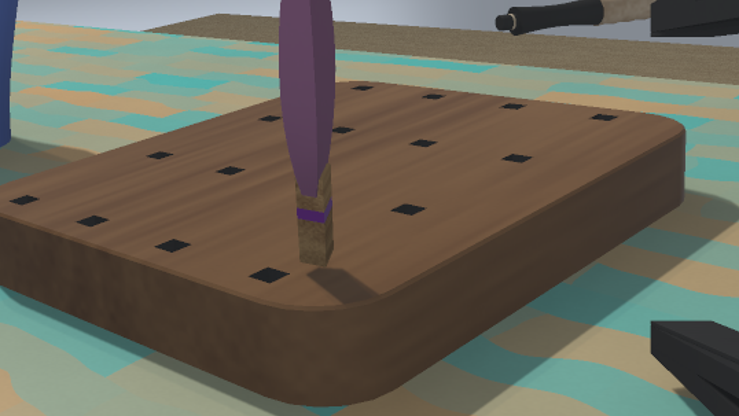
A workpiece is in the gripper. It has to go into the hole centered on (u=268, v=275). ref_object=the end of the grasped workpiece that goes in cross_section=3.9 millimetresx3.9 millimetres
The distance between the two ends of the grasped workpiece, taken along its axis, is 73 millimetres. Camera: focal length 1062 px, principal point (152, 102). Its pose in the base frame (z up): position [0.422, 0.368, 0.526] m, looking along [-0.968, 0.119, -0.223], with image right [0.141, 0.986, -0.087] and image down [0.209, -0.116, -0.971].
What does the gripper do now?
Tilt the workpiece's upper end 21 degrees to the far side, pivoting on its tip. Roll it 22 degrees clockwise, as seen from its upper end. Move the workpiece 7 mm left and 2 mm to the near side. Then push it straight in.

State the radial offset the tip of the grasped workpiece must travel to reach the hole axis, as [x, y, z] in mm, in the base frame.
[0.0, -7.2, 0.0]

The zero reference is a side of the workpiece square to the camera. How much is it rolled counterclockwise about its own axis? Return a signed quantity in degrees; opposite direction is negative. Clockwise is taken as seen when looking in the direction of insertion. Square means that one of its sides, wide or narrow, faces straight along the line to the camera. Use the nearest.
-18

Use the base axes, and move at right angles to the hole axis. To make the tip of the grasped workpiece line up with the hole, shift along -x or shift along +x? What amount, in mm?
0 mm

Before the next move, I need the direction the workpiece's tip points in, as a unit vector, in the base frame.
[-0.35, 0.09, -0.93]

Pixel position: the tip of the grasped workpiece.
(316, 256)

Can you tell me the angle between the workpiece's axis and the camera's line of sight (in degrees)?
47

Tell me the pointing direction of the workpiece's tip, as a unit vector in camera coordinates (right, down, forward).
[0.12, 0.82, 0.56]

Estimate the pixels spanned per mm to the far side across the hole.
2.7

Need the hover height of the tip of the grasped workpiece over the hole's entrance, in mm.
2

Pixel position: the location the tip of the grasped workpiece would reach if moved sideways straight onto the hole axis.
(268, 263)

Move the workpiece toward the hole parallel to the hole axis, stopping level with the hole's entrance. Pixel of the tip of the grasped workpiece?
(317, 268)

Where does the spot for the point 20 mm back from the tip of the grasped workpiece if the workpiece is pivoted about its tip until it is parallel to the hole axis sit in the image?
(309, 121)
